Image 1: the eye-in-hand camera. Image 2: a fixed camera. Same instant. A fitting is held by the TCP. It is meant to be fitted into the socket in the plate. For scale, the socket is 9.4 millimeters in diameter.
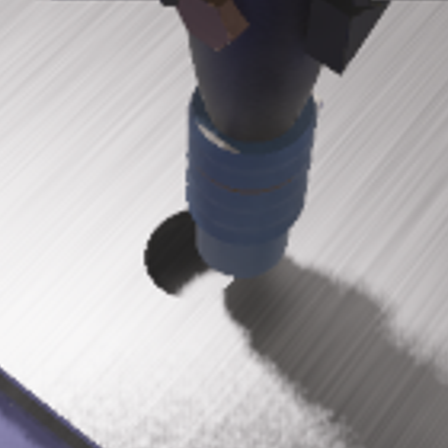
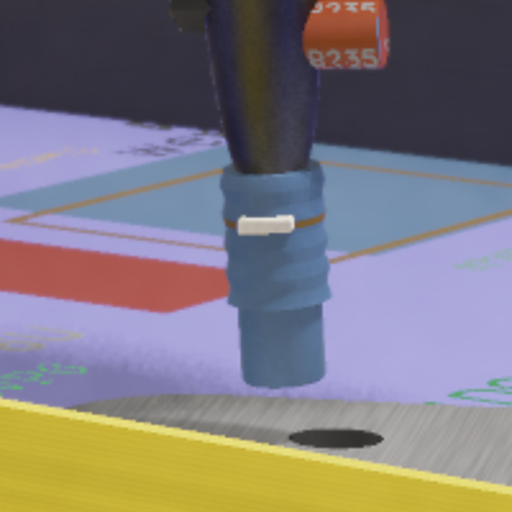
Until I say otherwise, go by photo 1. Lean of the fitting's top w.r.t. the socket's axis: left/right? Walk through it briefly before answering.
Tip at (242, 238)
30 mm back along its center line: (259, 35)
If it were straight, that would be at (221, 36)
The difference has a component of 37.3 px right
At about 13.85 px/mm, that's 37.3 / 13.85 = 2.7 mm
Its top leans asin(2.7 / 30) = 5° that way, so its tip points left
Answer: Right
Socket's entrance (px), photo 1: (194, 252)
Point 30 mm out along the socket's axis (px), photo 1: (164, 64)
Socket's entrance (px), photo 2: (336, 438)
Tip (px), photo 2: (284, 378)
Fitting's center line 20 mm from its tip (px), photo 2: (272, 179)
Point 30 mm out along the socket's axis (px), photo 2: (343, 138)
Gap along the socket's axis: 6.1 mm
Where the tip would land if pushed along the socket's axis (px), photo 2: (283, 439)
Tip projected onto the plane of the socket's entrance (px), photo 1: (245, 270)
